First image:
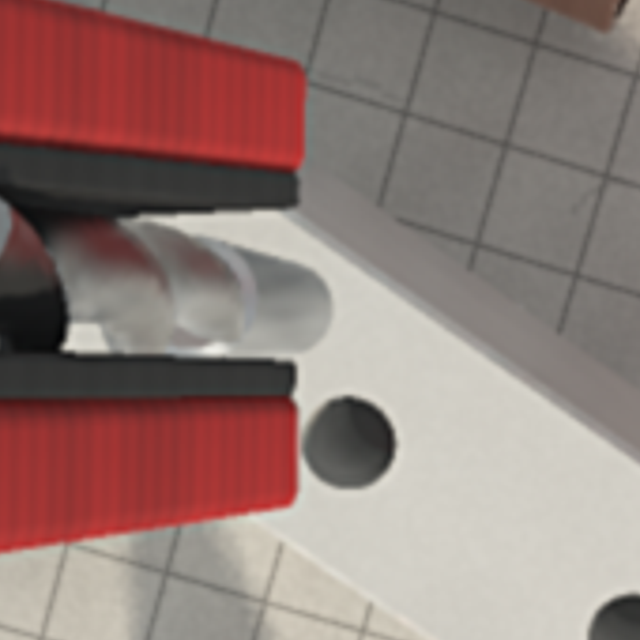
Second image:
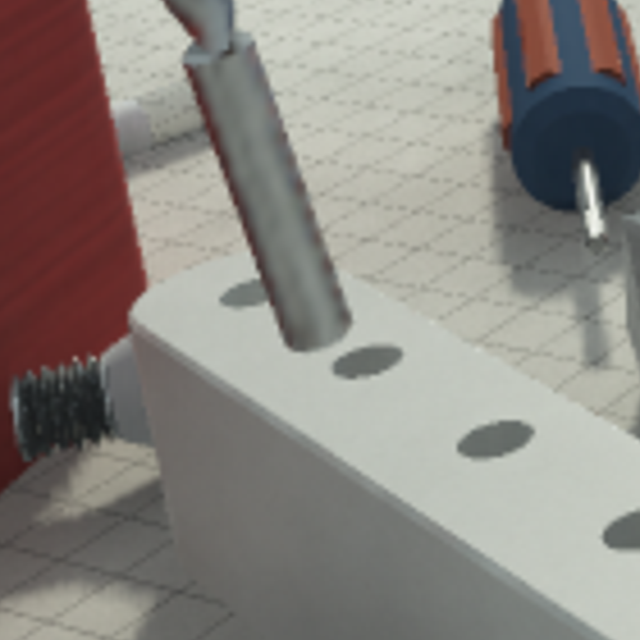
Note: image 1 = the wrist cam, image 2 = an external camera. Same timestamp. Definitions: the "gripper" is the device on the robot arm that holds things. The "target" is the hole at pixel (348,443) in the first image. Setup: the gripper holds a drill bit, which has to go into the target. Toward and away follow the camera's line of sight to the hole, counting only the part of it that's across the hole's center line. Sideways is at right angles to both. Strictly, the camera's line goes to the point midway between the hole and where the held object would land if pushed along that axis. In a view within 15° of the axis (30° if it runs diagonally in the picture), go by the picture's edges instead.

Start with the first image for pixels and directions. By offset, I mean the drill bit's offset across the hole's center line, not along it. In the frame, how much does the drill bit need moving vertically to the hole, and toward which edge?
12 mm, toward the bottom edge
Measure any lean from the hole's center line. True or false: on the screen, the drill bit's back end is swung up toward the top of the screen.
True
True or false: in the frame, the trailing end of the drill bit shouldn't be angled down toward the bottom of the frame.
False
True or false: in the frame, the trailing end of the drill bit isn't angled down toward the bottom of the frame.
True
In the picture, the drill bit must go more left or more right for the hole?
More right
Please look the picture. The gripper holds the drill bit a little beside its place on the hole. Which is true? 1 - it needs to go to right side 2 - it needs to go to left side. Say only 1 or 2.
1
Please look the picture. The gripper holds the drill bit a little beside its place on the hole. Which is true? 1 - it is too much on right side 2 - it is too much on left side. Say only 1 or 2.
2
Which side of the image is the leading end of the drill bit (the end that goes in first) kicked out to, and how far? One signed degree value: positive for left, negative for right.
5°
